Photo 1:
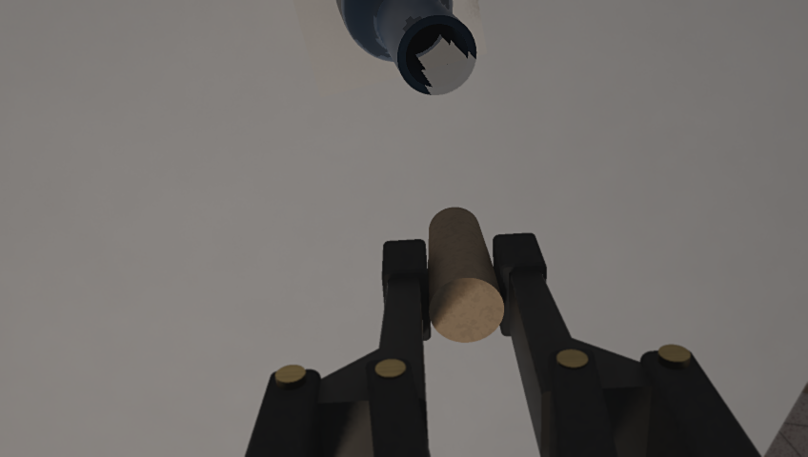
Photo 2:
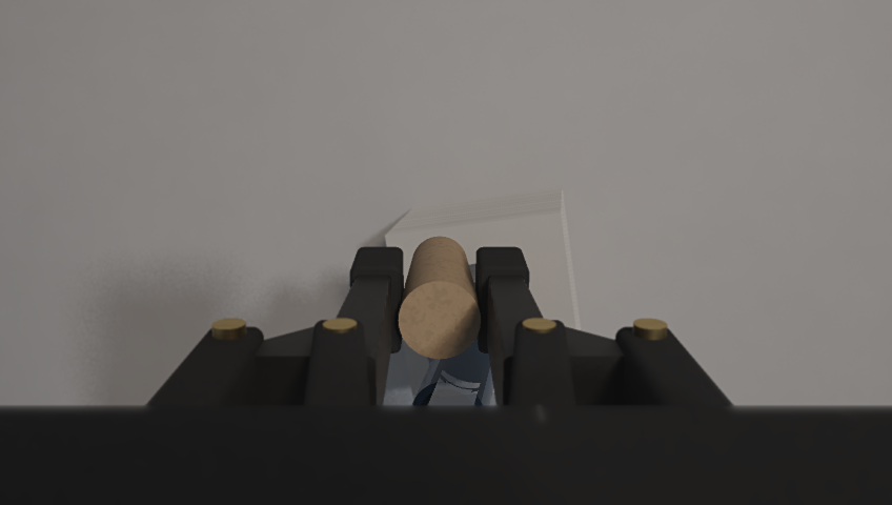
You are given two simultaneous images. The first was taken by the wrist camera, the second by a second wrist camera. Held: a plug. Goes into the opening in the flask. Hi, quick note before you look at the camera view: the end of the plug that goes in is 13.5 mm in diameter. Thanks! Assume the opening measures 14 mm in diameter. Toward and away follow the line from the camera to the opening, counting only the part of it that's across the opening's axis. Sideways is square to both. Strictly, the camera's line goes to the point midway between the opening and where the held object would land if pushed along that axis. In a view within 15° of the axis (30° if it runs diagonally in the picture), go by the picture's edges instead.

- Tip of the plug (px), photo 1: (454, 230)
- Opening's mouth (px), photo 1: (437, 56)
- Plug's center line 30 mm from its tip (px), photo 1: (463, 294)
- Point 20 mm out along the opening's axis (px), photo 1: (456, 80)
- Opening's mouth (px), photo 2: (447, 417)
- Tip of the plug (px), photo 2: (439, 263)
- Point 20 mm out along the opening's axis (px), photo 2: (434, 455)
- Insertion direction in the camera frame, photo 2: [0.15, -0.22, 0.97]
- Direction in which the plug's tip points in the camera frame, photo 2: [0.00, -0.26, 0.97]
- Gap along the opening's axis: 8.4 mm
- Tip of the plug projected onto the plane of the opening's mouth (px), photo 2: (445, 254)
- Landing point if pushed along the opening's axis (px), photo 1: (446, 215)

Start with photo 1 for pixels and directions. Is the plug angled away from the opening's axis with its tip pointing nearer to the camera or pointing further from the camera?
Further

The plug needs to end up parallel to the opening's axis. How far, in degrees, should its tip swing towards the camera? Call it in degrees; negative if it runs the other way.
6

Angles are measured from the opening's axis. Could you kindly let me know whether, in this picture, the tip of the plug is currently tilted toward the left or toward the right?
The tip is tilted toward the right.

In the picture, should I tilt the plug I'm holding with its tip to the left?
Yes

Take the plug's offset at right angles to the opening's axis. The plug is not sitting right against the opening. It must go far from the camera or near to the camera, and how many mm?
Near to the camera, by 35.5 mm.

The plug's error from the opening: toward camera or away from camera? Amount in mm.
Away from camera, 35.5 mm.

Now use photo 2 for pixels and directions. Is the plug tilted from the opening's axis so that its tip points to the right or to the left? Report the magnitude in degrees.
Left, 9°

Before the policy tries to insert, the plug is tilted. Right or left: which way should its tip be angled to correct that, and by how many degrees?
Right, 9 degrees
